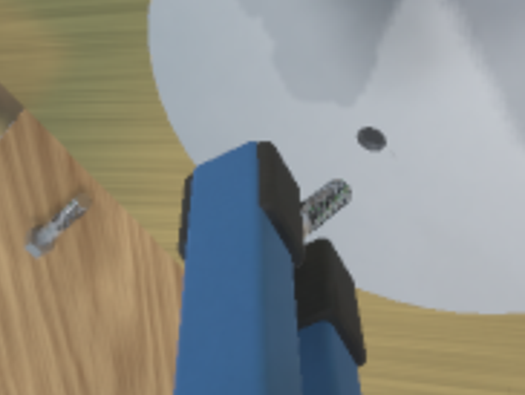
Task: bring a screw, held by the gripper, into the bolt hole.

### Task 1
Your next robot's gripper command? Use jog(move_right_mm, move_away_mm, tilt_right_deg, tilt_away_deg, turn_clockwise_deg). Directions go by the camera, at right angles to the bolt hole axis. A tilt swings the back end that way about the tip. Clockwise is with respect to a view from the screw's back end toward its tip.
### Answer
jog(1.5, 2.0, 18, 12, 0)
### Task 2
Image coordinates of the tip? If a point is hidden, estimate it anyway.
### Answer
(340, 191)
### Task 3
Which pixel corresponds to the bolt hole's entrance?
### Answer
(371, 139)
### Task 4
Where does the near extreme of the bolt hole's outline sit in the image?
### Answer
(375, 128)
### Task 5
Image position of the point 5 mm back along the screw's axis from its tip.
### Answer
(322, 204)
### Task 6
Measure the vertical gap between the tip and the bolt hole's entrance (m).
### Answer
0.015 m
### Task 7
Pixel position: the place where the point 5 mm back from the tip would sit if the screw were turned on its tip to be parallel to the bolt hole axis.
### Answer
(330, 215)
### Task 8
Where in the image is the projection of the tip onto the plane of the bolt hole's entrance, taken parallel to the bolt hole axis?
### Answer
(365, 126)
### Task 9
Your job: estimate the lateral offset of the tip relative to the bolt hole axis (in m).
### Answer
0.002 m
